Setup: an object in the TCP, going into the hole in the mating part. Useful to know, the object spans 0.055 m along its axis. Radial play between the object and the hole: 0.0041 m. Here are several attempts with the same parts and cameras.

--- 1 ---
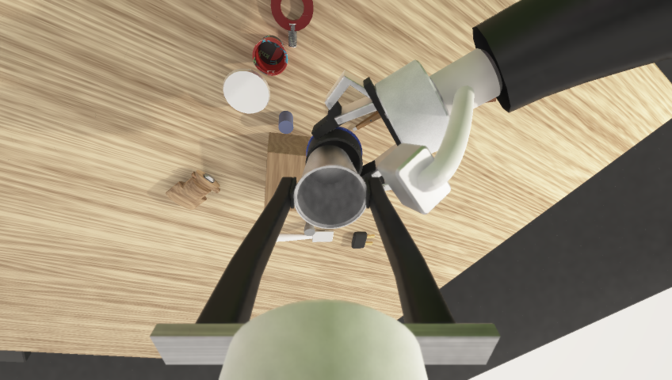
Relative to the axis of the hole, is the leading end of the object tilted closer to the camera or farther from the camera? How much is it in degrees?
0 degrees
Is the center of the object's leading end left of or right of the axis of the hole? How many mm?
5 mm left
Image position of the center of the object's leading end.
(328, 165)
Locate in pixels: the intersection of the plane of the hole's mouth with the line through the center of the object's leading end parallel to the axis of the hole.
(328, 164)

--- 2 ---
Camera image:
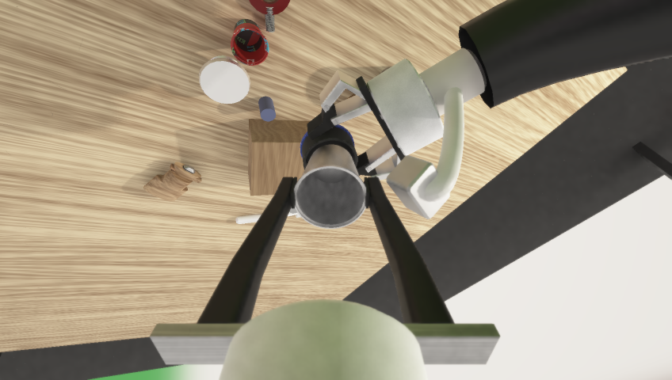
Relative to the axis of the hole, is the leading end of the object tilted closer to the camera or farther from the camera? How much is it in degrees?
9 degrees farther
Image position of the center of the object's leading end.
(331, 164)
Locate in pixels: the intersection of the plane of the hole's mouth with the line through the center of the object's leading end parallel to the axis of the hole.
(329, 156)
